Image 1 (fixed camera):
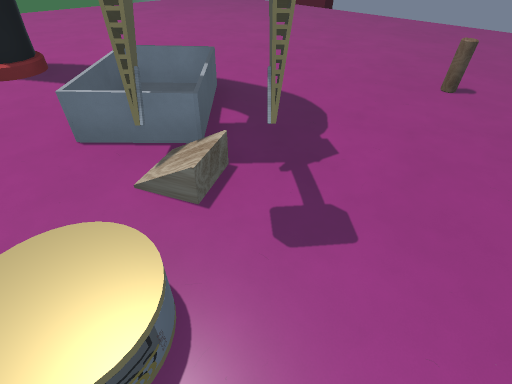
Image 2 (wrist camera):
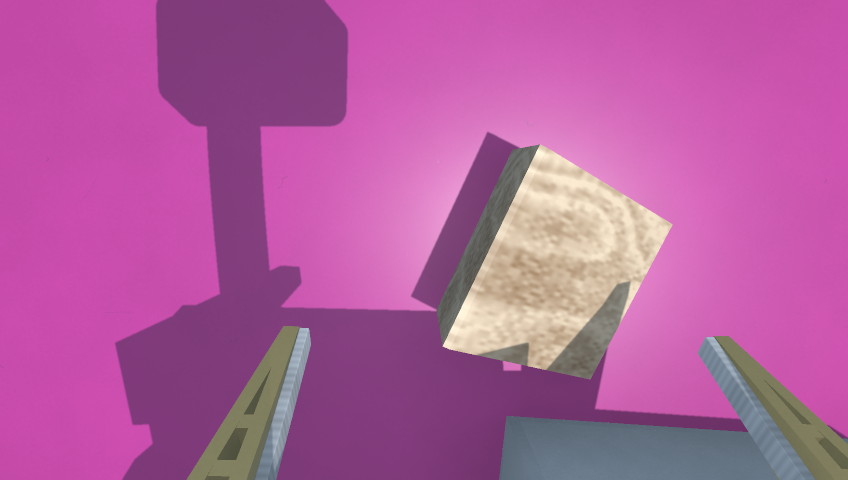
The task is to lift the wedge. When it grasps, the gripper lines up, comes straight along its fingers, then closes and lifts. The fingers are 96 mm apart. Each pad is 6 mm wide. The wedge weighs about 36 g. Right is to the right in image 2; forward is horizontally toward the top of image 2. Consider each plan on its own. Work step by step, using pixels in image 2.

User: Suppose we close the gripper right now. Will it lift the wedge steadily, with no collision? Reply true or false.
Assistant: Open fingertips: (310, 335) and (700, 344)
Their height above the table: 41 mm
Way in: clear.
Between the pads: nothing. They close 8 mm short of it.
Answer: false

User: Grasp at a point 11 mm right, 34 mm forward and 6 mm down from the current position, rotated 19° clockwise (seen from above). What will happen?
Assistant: Open fingertips: (368, 128) and (724, 267)
Their height above the table: 35 mm
Way in: clear.
Between the pads: nothing. They close 1 mm short of it.
Answer: The fingers miss it, and close on air.

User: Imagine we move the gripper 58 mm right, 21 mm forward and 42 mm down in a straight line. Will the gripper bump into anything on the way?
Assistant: Path of the gripper's tip: (507, 339) to (658, 231)
Height above the table: 41 mm to -1 mm
After 48 mm, a finger hits the wedge at (457, 316).
Answer: Yes.
